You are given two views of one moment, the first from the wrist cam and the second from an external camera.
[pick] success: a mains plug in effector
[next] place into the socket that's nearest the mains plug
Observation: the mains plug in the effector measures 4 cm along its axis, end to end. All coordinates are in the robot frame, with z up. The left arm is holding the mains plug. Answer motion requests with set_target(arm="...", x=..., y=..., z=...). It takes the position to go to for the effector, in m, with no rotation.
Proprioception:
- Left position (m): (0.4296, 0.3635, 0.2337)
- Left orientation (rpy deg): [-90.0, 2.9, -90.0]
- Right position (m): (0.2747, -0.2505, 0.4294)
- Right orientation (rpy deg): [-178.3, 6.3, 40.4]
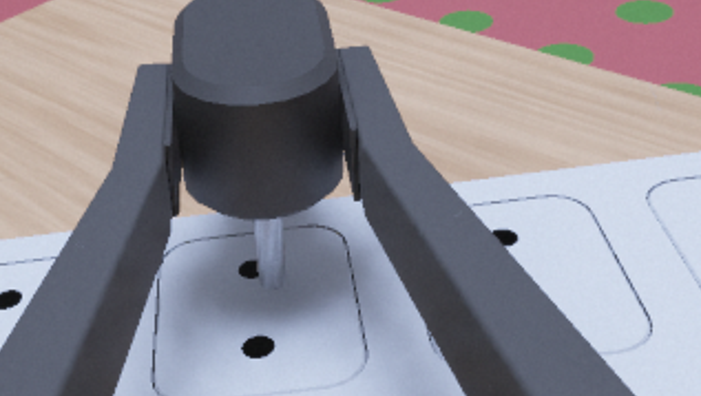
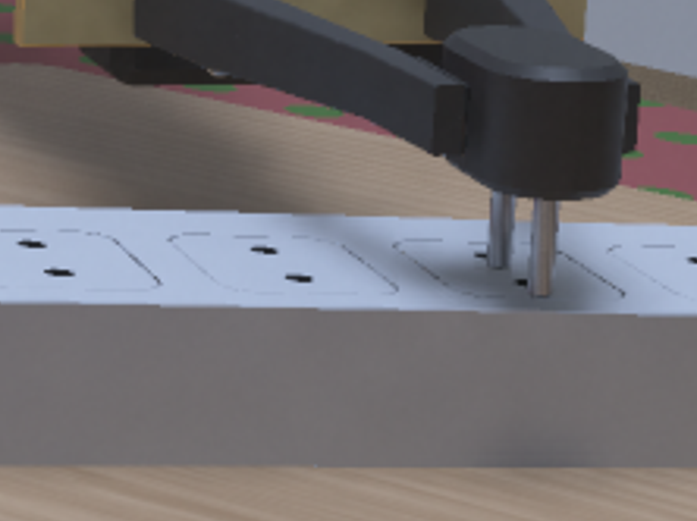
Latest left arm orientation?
[-90.0, 2.9, -90.0]
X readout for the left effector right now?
0.4296
